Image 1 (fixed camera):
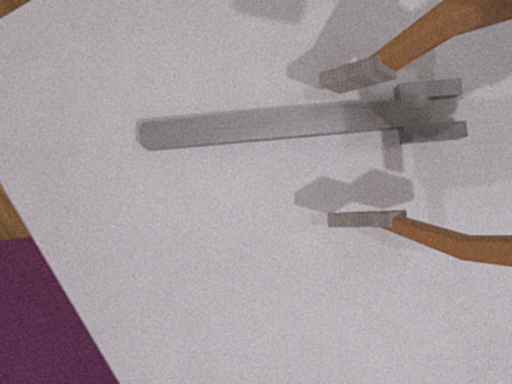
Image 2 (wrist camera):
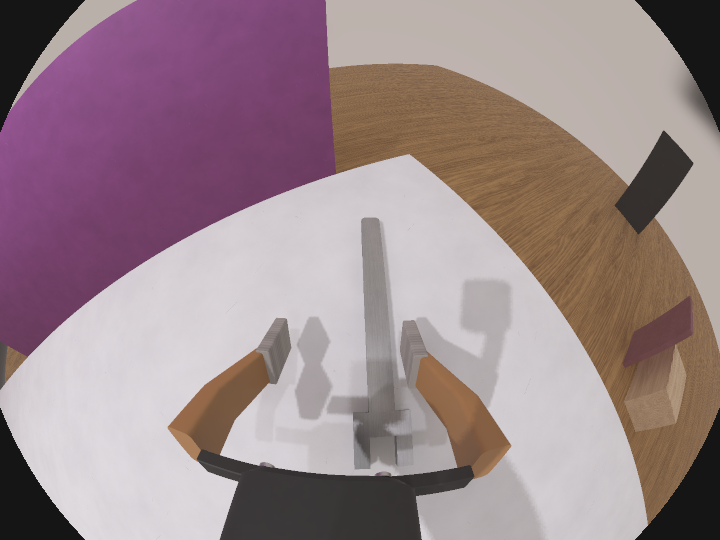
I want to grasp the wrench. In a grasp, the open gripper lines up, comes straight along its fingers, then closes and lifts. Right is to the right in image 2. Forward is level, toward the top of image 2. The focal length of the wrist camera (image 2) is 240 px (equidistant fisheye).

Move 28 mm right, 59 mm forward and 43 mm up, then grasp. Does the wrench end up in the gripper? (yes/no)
no
